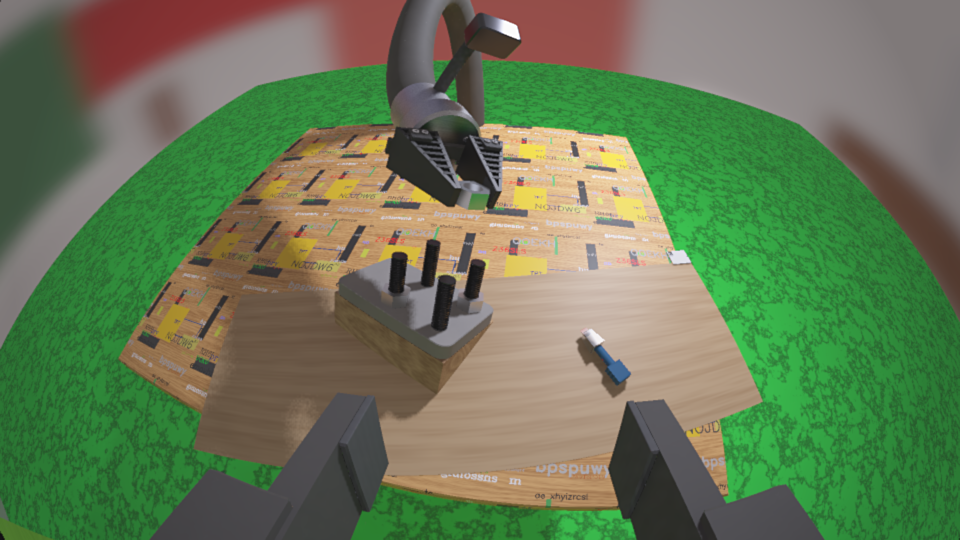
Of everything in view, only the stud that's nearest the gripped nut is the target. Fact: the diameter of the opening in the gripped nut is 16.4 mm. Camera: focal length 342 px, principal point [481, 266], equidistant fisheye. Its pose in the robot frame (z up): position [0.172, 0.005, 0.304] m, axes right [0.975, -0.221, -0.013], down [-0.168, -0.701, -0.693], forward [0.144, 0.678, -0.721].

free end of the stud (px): [447, 278]
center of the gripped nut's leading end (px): [468, 203]
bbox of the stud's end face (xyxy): [439, 274, 456, 283]
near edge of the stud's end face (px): [446, 282]
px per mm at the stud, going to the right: 1.2
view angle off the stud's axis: 61°
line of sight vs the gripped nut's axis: 70°
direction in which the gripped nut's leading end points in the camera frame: [-0.25, 0.83, 0.50]
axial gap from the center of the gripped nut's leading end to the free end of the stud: 67.0 mm
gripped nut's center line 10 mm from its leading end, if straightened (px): [471, 190]
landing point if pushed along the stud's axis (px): [453, 278]
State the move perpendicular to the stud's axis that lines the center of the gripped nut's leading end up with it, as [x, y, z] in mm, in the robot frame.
[-5.3, -0.8, 1.9]
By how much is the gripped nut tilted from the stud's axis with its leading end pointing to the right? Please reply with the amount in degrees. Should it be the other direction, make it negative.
-3
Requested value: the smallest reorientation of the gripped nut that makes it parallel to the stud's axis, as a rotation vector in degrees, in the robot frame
[-5, -1, 2]
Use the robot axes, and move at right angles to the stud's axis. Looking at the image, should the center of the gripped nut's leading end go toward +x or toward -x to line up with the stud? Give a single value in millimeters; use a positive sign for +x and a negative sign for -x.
-5.3
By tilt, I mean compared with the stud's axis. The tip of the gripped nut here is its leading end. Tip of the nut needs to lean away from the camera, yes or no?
No
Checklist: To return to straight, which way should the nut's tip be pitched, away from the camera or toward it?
The tip should be pitched 5° toward the camera.
